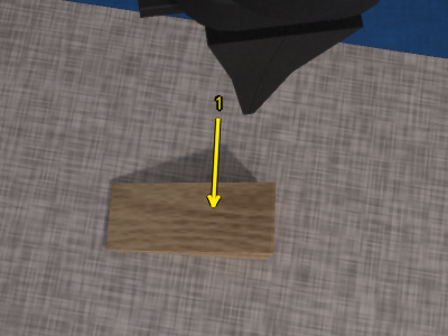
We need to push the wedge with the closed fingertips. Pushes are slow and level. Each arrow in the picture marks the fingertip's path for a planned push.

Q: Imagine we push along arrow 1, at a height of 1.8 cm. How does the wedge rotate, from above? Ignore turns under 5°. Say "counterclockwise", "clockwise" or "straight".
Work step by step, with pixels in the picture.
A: The push goes from [218, 119] to [213, 205].
In the picture, it goes mostly down.
The center of mass is at [211, 220].
The push's line passes through the center of mass.
Pushing down, through the center of mass, slides it with almost no turn.
Answer: straight
